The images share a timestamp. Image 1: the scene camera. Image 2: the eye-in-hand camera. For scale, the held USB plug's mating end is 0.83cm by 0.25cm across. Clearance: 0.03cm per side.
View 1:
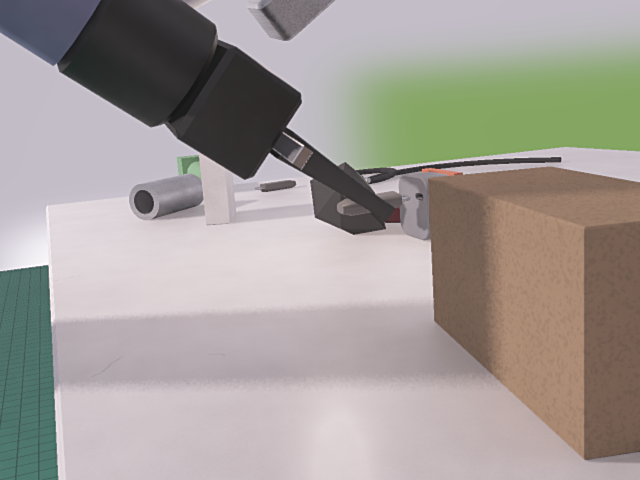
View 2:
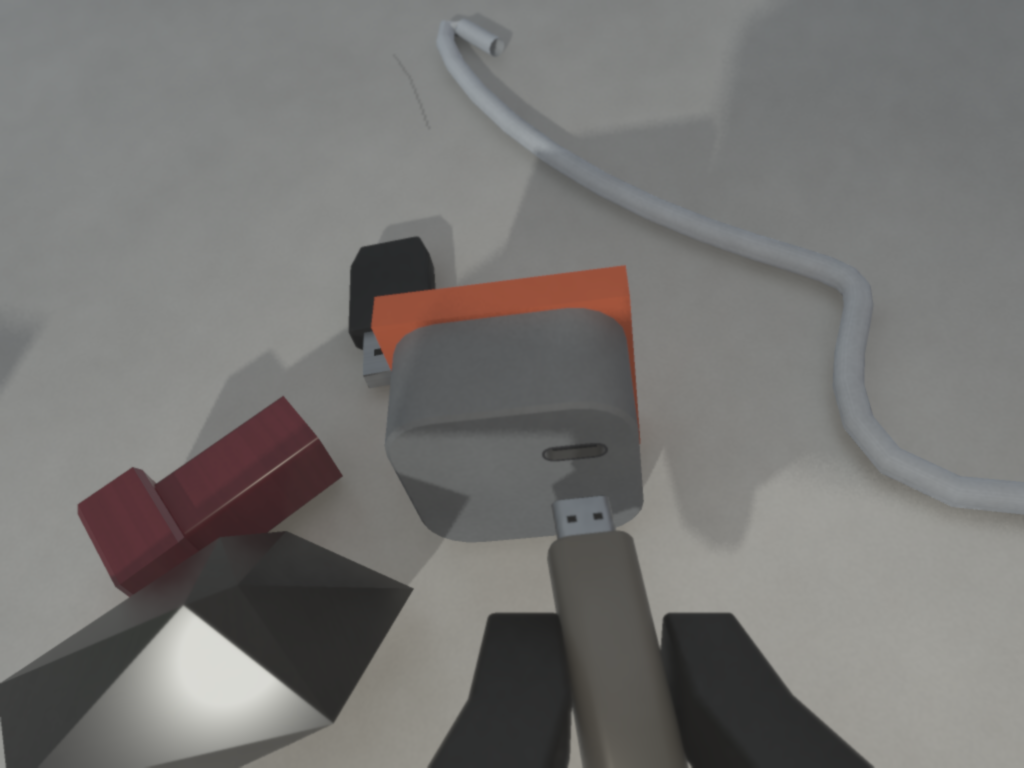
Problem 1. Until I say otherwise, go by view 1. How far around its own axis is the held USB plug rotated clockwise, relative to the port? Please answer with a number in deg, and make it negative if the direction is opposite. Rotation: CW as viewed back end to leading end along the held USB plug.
11
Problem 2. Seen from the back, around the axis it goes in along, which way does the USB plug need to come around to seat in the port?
Counterclockwise
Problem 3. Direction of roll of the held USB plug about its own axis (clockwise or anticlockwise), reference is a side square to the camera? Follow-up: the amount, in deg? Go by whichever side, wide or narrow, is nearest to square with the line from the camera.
Unclear from this view: somewhere between 43° clockwise and 9° clockwise. I'd look again from closer, or from another side.
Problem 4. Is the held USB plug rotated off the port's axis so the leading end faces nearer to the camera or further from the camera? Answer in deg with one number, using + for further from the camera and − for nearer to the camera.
6
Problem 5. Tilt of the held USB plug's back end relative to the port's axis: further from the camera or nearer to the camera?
Nearer
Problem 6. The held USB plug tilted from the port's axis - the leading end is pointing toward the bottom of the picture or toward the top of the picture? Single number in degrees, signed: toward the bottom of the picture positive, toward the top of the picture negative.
-2
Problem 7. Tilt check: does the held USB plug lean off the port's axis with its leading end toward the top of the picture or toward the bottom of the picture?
Up
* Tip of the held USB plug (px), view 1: (406, 196)
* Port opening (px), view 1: (419, 196)
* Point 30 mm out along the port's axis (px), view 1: (374, 202)
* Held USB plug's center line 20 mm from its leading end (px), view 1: (378, 202)
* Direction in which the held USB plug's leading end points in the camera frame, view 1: [0.88, -0.17, 0.43]
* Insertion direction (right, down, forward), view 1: [0.93, -0.14, 0.33]
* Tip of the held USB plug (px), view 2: (579, 500)
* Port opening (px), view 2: (574, 452)
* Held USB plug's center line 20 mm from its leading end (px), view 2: (608, 639)
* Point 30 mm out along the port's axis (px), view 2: (589, 654)
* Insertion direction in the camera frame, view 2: [-0.02, -0.80, 0.60]
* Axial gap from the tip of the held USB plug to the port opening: 9 mm
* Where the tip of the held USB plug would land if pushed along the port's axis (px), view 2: (575, 449)
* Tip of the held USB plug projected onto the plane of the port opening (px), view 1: (419, 195)
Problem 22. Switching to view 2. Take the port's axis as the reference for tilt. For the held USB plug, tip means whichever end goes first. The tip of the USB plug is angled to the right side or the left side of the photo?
It is angled to the left side.
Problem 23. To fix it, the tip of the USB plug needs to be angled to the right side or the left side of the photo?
It needs to be angled to the right side.
